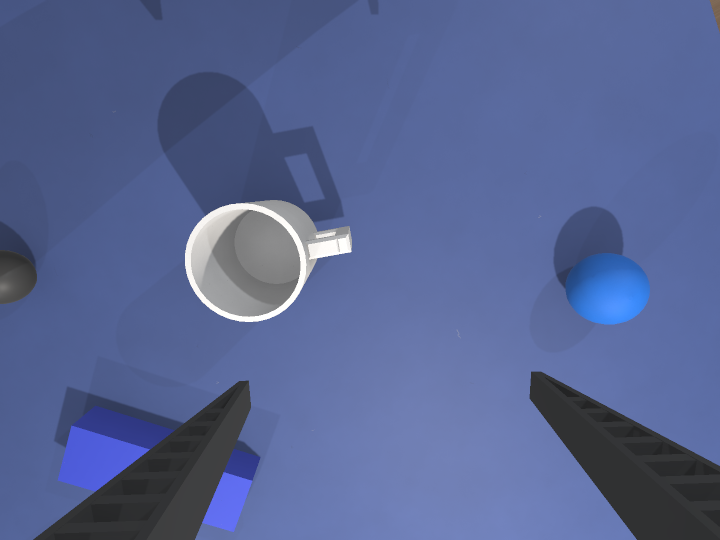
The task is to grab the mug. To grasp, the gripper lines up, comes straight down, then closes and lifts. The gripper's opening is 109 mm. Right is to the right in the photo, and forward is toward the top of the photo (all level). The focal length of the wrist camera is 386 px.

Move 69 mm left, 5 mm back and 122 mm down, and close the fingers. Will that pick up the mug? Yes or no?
No

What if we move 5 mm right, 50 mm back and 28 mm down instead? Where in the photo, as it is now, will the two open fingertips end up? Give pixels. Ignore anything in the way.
(281, 459) and (506, 452)

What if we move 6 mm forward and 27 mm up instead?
(226, 420) and (569, 408)

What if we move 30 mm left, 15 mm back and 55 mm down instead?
(222, 367) and (425, 360)
